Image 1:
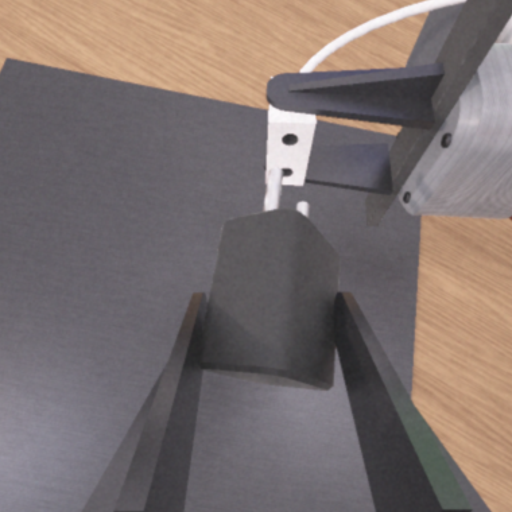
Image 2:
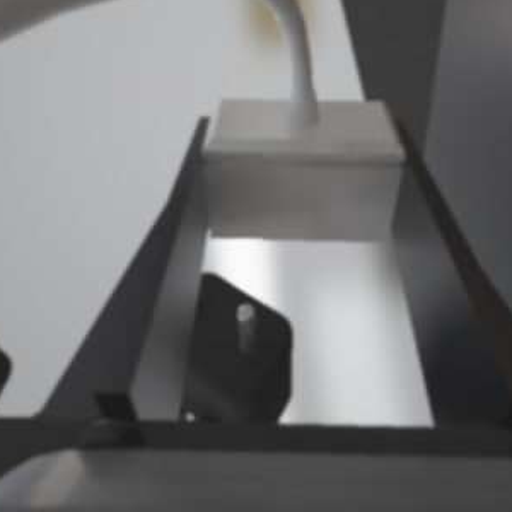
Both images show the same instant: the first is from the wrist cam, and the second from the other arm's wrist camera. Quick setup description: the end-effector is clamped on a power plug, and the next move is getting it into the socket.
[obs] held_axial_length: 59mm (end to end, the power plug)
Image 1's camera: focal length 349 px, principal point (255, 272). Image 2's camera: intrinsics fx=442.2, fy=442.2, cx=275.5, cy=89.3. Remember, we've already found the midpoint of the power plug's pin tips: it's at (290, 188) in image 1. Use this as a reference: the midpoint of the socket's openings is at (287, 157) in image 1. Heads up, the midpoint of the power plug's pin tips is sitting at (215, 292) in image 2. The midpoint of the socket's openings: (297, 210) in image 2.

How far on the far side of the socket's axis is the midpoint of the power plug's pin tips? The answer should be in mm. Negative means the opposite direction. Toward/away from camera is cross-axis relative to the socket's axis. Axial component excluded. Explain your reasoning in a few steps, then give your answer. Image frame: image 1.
Image 1: tip at (290, 188), socket at (287, 157)
Image 2: tip at (215, 292), socket at (297, 210)
Let g be the gap along the axis, d the offset away from image 1's camera, and s the offset to the right in image 1
s ≈ 1.2 mm
In image 1 it looks 9.5 mm out along the axis: 0.76 g + 0.65 d = 9.5
In image 2 it looks -19.5 mm across the axis (right is positive): 1.0 d - 0.01 s = -19.5
Solving: g = 29.2 mm, d = -19.5 mm
Final answer: -19.5
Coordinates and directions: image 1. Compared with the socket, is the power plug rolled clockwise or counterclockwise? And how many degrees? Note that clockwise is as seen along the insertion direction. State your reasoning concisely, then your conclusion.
Across its tip, its midline runs from (284, 190) to (296, 187)
Matched to the socket, that would run from (284, 188) to (297, 189)
So it's rolled about 32° counterclockwise
Final answer: 32° counterclockwise
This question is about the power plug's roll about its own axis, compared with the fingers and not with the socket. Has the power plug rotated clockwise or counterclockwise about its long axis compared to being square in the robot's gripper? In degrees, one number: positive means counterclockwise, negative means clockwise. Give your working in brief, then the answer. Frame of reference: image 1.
Across its tip, its midline runs from (284, 190) to (296, 187)
Square in the fingers, that would run from (284, 188) to (297, 189)
So it's rolled about 32° counterclockwise
Final answer: 32
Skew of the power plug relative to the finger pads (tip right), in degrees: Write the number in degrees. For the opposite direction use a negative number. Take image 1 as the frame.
8
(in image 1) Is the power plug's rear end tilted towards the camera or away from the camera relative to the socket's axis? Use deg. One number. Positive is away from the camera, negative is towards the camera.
1
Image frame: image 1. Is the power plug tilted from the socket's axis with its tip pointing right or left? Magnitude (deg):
5° right
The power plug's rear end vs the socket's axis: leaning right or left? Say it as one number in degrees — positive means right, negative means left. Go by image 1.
-5
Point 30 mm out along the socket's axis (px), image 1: (286, 222)
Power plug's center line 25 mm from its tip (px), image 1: (282, 261)
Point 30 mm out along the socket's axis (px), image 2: (293, 296)
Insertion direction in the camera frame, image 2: [0.01, -0.86, -0.51]
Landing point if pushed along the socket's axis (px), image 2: (208, 207)
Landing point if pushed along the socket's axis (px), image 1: (291, 118)
